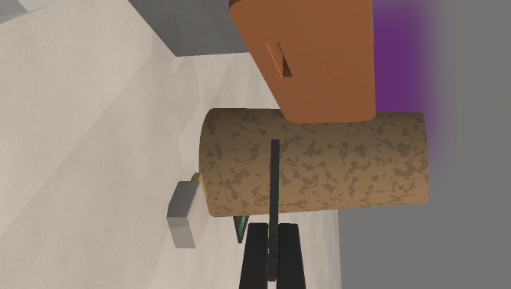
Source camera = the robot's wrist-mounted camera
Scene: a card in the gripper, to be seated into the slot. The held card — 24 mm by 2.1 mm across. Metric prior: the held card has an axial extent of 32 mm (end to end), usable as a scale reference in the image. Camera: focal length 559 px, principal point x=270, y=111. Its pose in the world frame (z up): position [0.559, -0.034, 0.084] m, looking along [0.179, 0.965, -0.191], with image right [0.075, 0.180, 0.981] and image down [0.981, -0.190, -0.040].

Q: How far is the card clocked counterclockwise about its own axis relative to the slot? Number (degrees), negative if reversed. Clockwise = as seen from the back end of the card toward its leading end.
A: -11
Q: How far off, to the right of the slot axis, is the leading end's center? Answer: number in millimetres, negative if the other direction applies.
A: -1
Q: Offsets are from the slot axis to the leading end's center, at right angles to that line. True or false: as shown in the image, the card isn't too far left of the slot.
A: False
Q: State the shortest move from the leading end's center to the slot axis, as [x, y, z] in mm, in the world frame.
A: [3.9, 6.9, -0.6]
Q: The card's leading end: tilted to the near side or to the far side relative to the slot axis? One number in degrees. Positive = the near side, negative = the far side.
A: 0
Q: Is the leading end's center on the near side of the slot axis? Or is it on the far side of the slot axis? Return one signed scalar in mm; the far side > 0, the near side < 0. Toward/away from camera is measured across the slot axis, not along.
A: -8
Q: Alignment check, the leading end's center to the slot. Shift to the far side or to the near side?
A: Far side
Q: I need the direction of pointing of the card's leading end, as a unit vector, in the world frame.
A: [-0.87, 0.49, 0.00]
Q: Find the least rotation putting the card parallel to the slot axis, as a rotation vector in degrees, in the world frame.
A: [0, 0, 0]
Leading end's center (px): x=274, y=151
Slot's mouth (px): x=280, y=61
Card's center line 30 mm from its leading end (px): x=272, y=271
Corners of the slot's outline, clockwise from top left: x=266, y=43, x=277, y=42, x=291, y=77, x=282, y=78
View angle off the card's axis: 75°
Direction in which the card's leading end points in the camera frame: [0.02, -0.95, 0.32]
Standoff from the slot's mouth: 29 mm
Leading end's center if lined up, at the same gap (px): x=278, y=159
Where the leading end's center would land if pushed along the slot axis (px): x=277, y=50
